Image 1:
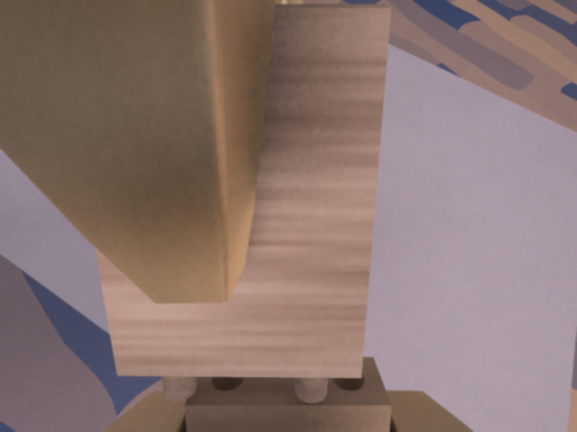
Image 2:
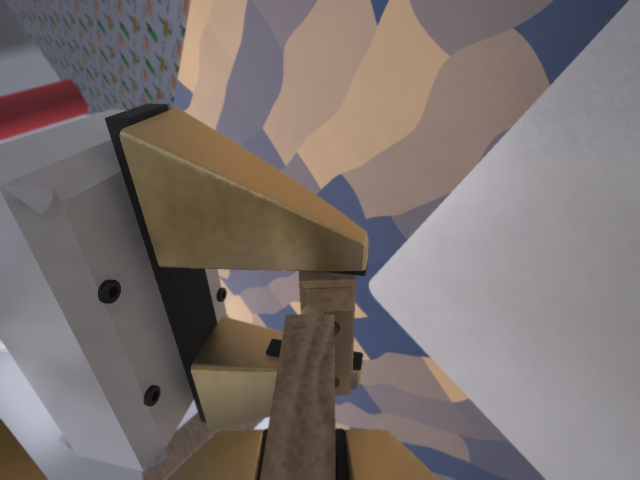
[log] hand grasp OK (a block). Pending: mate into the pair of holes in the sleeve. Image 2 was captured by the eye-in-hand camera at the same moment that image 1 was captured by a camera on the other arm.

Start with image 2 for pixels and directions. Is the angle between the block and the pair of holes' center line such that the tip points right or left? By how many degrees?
3° right

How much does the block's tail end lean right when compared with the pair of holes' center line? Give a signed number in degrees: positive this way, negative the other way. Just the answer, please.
-3

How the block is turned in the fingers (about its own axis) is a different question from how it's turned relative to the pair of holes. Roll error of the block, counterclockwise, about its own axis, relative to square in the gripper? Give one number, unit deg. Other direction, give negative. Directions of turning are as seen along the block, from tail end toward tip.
+3

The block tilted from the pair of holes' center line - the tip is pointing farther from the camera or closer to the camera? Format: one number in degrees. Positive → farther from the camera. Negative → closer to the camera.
0

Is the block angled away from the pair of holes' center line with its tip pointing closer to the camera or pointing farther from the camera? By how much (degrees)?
0°

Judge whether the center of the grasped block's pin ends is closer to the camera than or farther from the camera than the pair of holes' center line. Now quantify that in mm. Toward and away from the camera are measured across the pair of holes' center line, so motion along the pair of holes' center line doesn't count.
5.6 mm closer

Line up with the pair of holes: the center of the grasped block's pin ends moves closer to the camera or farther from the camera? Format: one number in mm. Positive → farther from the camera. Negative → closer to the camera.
+5.6

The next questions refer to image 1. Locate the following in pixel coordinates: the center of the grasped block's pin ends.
(245, 392)

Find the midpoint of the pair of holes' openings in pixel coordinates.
(288, 378)

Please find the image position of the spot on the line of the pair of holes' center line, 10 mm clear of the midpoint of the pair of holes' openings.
(288, 316)

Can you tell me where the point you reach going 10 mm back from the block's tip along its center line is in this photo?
(243, 328)

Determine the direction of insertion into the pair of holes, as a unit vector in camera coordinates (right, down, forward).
[0.00, 0.97, 0.23]

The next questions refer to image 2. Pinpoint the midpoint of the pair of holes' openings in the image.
(329, 357)

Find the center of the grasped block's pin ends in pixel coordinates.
(313, 342)

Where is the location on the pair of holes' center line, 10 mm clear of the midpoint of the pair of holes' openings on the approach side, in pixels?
(332, 397)

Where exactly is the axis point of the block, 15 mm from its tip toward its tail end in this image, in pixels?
(309, 406)

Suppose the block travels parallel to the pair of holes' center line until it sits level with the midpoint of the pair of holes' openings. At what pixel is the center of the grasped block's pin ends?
(313, 339)

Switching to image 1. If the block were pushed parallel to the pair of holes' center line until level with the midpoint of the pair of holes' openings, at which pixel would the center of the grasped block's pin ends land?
(246, 397)

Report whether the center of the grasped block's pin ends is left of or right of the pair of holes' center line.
Left

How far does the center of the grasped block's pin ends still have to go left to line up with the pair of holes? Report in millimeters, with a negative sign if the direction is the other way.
-5.9
